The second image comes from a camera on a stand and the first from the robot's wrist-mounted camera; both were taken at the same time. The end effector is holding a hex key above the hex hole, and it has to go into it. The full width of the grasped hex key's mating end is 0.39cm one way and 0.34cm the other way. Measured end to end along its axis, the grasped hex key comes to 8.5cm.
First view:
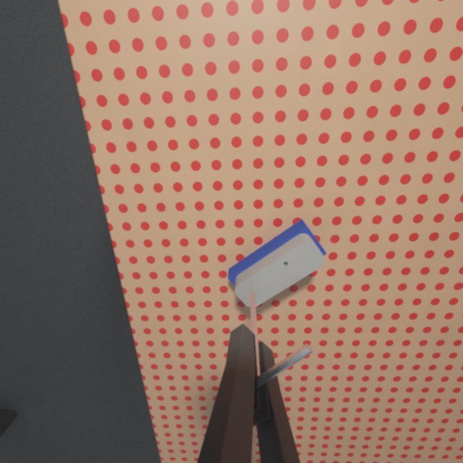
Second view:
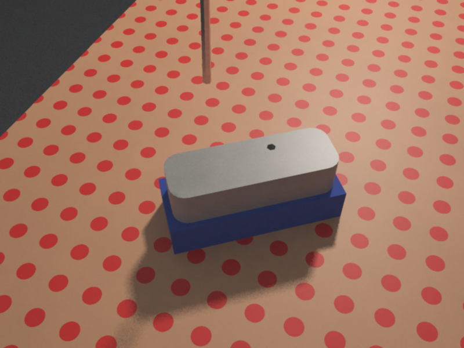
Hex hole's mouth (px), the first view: (285, 264)
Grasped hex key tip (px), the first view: (252, 293)
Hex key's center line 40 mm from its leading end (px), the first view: (254, 325)
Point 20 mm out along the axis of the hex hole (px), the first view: (289, 275)
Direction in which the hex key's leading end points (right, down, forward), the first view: [0.06, -0.28, 0.96]
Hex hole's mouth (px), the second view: (271, 147)
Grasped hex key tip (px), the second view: (207, 82)
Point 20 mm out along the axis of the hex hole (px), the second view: (273, 116)
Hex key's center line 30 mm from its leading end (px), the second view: (205, 17)
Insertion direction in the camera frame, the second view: [0.01, 0.66, 0.75]
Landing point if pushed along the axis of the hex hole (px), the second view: (210, 139)
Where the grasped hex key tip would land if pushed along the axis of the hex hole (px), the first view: (250, 270)
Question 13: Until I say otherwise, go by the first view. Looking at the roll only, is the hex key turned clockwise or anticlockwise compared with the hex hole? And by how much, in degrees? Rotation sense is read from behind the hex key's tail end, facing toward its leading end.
Can't tell exactly from this view: somewhere between 27.0° clockwise and 14.0° anticlockwise. I'd look again from closer, or from another side.
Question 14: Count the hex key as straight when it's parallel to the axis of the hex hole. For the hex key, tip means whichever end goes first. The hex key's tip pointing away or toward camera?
away
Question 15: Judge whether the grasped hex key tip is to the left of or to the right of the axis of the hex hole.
Left
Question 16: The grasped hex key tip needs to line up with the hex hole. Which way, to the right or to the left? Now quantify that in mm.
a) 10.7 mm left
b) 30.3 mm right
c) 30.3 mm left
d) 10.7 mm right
b
